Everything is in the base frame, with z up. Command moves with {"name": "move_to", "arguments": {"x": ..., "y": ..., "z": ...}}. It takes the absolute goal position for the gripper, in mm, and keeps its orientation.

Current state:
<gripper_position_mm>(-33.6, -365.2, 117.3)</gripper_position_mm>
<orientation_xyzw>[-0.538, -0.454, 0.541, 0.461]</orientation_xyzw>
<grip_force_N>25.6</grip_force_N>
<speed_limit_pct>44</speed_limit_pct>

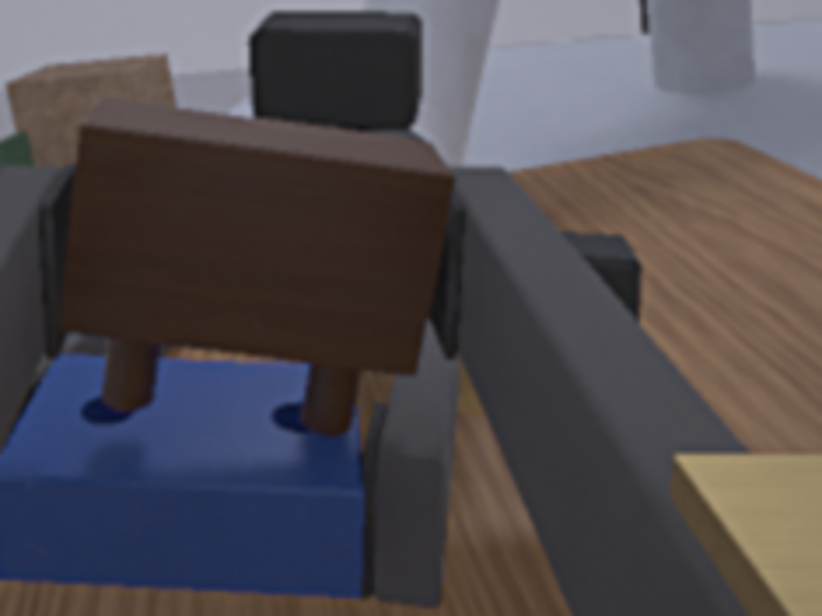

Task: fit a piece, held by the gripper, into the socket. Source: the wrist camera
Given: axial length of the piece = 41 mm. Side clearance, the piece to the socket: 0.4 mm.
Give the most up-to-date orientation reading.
[-0.538, -0.454, 0.541, 0.461]
